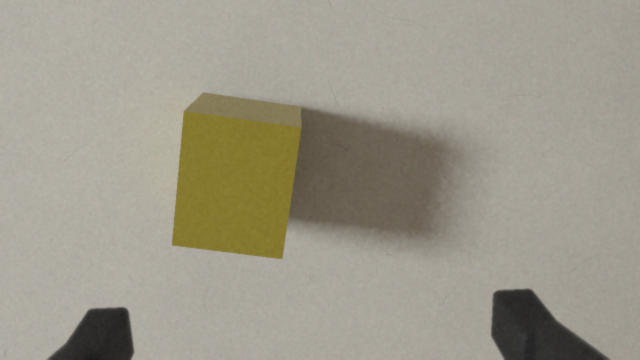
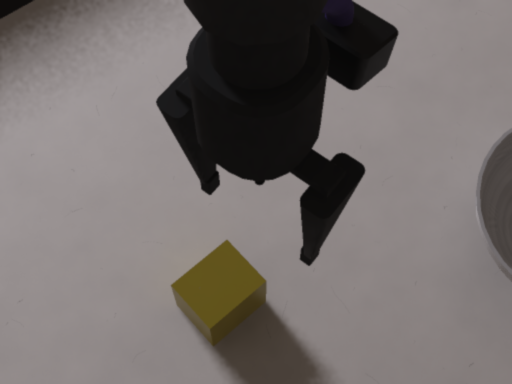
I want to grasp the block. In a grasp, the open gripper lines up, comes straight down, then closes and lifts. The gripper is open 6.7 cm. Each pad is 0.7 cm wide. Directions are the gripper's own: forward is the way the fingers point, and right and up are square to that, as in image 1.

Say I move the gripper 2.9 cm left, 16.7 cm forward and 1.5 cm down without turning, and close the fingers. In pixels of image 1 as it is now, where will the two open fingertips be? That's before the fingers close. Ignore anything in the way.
[167, 172] and [315, 166]

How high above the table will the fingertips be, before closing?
1.3 cm

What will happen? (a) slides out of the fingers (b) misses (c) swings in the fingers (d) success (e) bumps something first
d

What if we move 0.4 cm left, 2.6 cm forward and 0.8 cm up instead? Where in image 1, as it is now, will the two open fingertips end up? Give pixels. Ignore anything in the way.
[141, 240] and [441, 227]

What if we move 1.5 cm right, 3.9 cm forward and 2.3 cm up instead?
[226, 156] and [508, 144]

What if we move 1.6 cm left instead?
[47, 334] and [408, 318]
